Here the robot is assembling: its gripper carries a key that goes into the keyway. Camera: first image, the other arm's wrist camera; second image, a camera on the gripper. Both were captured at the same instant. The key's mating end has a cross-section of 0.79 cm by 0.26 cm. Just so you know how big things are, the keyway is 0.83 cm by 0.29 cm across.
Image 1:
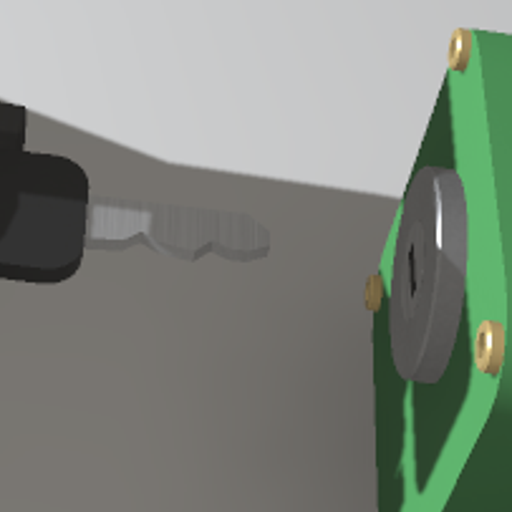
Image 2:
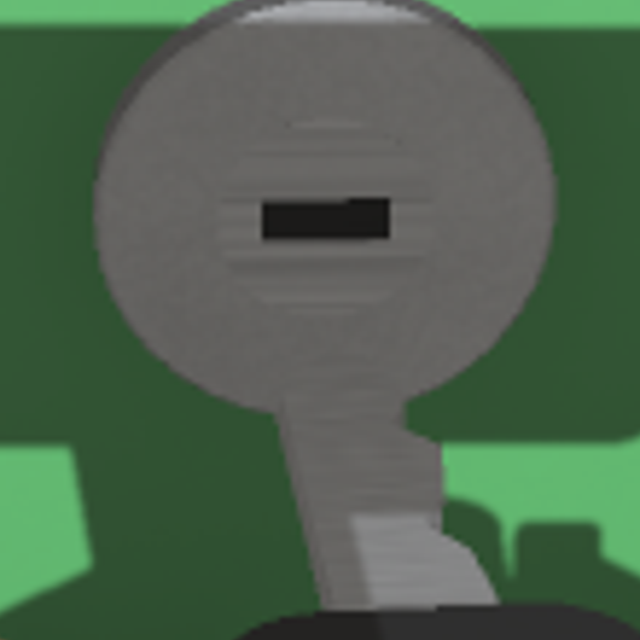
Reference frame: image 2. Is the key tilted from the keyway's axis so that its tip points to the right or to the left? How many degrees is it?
3.1° left

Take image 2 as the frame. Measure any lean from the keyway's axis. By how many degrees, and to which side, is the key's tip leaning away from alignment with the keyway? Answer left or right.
3.1 degrees, left

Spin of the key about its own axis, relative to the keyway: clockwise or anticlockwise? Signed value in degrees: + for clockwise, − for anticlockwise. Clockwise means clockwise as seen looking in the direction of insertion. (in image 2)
0.0

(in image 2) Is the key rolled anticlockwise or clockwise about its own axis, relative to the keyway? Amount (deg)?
0.0°
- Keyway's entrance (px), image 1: (412, 270)
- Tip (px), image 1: (268, 244)
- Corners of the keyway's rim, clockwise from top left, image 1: (413, 240), (416, 288), (411, 301), (408, 253)
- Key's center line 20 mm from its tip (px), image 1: (127, 227)
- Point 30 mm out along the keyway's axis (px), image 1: (196, 235)
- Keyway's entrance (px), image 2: (325, 219)
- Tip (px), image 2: (341, 374)
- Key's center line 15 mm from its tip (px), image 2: (383, 515)
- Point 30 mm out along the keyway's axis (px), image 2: (373, 460)
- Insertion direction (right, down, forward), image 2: [-0.03, -0.43, 0.90]
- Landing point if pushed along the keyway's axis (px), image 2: (313, 225)
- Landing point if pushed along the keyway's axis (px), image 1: (411, 267)

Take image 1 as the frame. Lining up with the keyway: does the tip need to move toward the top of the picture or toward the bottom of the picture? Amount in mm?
0.4 mm down

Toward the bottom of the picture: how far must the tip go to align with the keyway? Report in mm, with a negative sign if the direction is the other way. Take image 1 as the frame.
0.4
